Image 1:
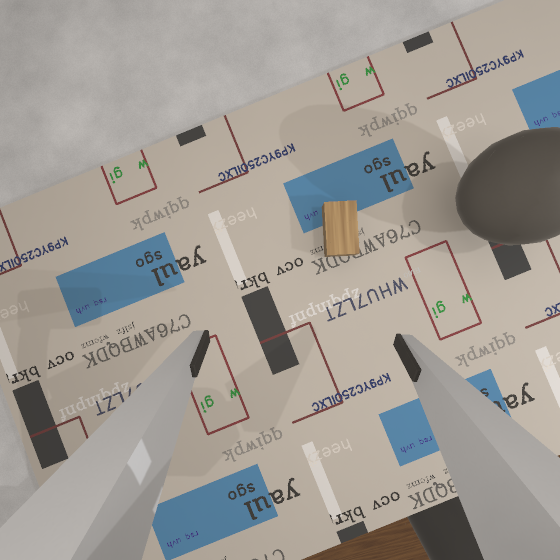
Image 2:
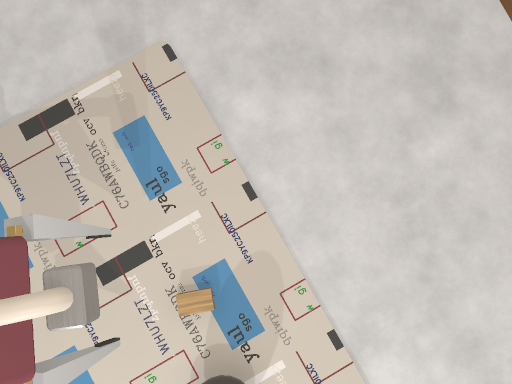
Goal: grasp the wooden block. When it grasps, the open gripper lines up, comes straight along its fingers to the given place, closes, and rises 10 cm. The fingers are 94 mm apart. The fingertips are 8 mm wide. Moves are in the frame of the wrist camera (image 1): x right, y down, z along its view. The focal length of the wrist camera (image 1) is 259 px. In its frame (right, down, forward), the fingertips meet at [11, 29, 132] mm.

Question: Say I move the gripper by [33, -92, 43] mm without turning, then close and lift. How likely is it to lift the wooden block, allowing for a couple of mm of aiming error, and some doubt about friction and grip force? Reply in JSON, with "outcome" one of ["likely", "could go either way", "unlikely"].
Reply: {"outcome": "unlikely"}

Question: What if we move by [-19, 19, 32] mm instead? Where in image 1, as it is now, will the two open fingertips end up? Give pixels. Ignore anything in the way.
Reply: [192, 355] and [341, 358]

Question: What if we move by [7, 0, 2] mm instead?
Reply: [225, 334] and [406, 337]

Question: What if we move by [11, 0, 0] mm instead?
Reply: [230, 335] and [415, 338]

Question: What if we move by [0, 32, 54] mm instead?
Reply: [230, 363] and [360, 366]

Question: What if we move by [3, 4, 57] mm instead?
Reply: [234, 324] and [363, 326]

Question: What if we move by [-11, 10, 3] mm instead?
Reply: [190, 353] and [369, 356]

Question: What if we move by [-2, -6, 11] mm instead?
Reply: [211, 320] and [381, 323]

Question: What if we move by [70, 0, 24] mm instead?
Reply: [336, 327] and [493, 329]
